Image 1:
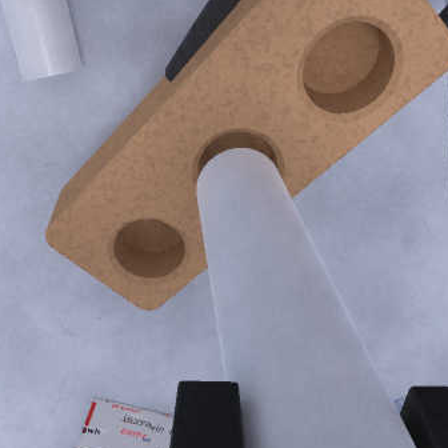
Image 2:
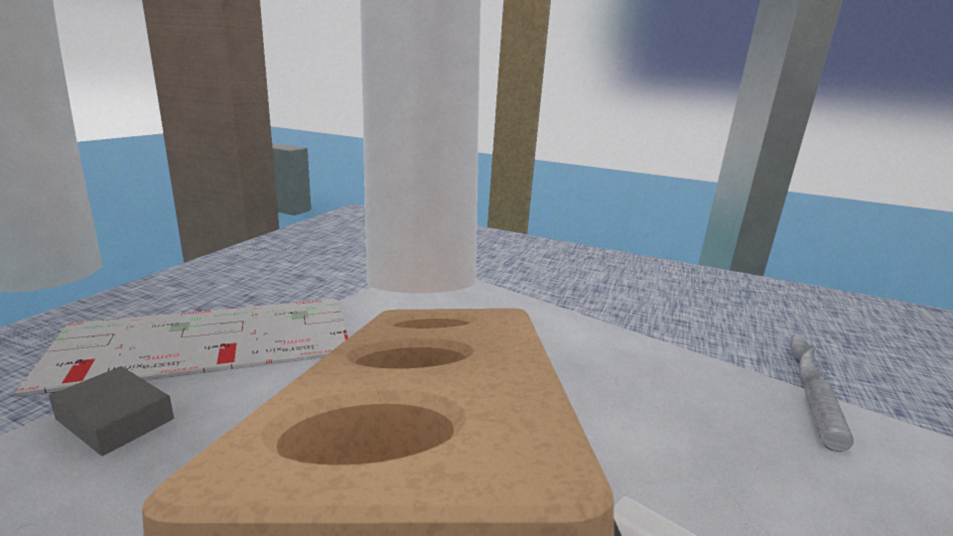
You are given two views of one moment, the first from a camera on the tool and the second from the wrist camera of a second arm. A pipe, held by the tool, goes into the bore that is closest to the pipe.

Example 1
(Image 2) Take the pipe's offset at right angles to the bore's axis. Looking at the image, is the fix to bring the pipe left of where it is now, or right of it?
The fix is to bring it left.

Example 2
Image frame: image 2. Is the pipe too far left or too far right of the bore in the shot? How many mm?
Right, 2.8 mm

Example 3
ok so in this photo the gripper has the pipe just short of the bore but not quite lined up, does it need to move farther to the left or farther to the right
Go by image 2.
farther to the left

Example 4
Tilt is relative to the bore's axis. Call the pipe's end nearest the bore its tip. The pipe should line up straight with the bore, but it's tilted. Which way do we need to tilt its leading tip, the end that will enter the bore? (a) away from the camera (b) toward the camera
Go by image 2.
b

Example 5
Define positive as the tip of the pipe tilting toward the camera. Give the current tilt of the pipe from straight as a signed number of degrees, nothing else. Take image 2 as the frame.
-7

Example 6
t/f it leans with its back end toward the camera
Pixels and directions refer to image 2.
true

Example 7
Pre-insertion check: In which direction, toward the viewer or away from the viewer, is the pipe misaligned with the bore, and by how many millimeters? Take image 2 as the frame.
Toward the viewer, 2.2 mm

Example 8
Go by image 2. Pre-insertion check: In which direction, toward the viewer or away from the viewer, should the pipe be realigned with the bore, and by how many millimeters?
Away from the viewer, 2.2 mm

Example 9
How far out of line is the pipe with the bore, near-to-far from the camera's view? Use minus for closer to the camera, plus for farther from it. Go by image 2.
-2.2 mm
